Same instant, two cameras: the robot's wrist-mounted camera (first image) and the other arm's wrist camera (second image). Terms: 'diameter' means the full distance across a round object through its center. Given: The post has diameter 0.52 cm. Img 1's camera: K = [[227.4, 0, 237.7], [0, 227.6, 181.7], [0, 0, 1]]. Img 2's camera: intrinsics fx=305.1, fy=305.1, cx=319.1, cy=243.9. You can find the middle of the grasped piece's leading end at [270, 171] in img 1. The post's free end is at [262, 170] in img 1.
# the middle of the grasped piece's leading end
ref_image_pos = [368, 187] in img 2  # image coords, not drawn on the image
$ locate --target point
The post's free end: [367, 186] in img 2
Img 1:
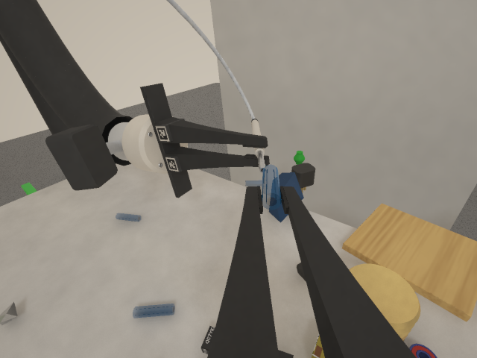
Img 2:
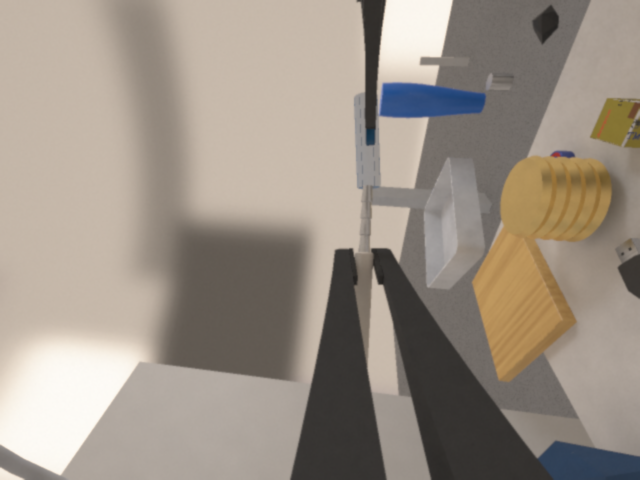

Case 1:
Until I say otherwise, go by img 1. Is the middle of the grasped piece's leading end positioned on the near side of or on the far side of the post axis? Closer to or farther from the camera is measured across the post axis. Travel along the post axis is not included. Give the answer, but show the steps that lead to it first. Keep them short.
Img 1: leading end at [270, 171], post at [262, 170]
Img 2: leading end at [368, 187], post at [367, 186]
Let g be the gap along the axis, d the offset away from img 1's camera, and s the offset to the right in img 1
s ≈ 5.0 mm
In img 1 it looks 1.6 mm out along the axis: 0.48 g + 0.88 d - 0.03 s = 1.6
In img 2 it looks -0.5 mm out along the axis: 0.97 g - 0.05 d - 0.24 s = -0.5
Solving: g = 0.8 mm, d = 1.6 mm
=> far side
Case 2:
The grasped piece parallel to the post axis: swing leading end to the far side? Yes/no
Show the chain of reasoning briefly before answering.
If it were straight, the grasped piece would be seen about 29° from end-on
It's seen about 24° from end-on
Its back end leans 29 - 24 = 5° to the near side, so its leading end points to the far side
=> no
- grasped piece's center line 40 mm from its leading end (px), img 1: [271, 201]
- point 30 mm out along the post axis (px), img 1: [266, 194]
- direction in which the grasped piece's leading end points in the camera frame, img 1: [0.11, -0.44, 0.89]
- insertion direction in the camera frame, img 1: [0.01, -0.52, 0.86]
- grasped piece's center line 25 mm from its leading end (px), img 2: [366, 131]
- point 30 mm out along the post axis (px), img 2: [371, 119]
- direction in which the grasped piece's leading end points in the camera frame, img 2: [0.04, 1.00, 0.03]
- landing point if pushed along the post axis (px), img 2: [368, 189]
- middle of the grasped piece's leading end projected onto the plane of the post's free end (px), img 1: [270, 170]
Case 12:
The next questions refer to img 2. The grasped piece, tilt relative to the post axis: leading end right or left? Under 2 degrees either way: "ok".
right
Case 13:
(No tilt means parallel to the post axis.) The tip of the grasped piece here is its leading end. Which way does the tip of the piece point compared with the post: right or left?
Right
